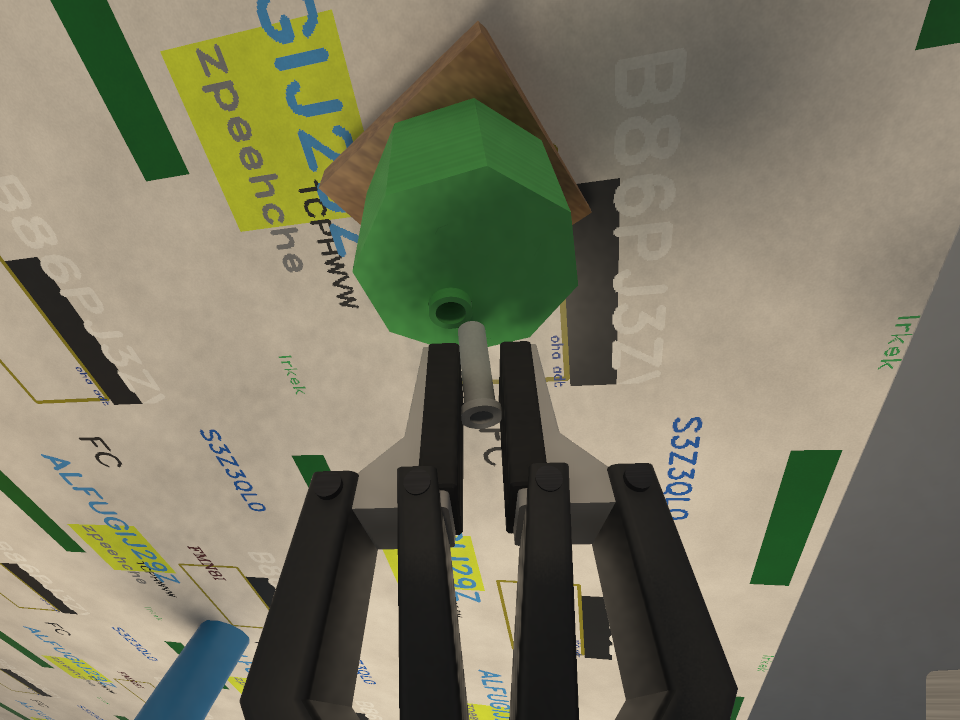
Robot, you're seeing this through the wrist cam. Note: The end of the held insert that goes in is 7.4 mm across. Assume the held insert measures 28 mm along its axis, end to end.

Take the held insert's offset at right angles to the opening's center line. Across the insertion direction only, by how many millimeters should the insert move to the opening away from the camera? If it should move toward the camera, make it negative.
-5.3 mm
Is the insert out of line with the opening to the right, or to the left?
right
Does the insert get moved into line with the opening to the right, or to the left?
left
